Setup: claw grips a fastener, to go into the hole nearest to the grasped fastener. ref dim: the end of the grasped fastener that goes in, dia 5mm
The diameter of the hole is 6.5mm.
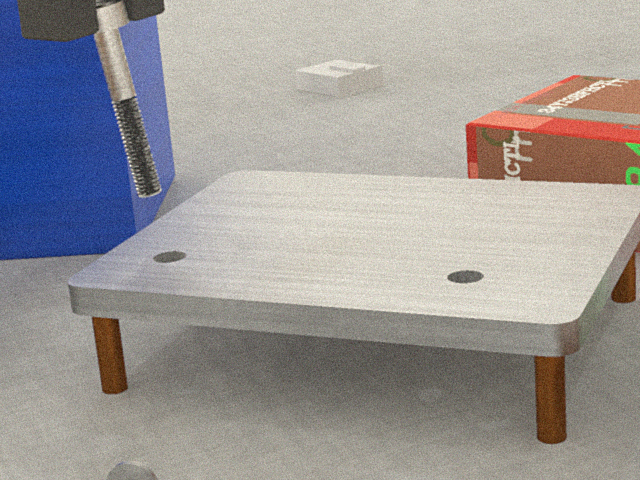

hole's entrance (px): (169, 256)
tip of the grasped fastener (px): (149, 193)
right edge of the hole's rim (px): (186, 254)
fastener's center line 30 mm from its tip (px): (108, 42)
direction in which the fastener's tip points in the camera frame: [0.22, 0.92, 0.32]
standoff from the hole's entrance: 11.3 mm
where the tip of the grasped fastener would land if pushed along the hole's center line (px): (156, 248)
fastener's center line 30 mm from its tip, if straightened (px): (130, 39)
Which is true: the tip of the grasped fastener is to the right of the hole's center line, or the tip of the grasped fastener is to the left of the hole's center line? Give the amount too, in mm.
left, 2.3 mm
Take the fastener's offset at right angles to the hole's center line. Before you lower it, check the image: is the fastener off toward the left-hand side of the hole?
Yes
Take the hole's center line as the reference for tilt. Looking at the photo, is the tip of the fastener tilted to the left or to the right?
To the right.
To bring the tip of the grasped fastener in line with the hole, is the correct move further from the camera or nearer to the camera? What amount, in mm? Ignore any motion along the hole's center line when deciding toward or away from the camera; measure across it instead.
nearer, 6.1 mm
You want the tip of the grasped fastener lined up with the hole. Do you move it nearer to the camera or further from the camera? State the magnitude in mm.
nearer, 6.1 mm
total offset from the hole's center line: 6.5 mm
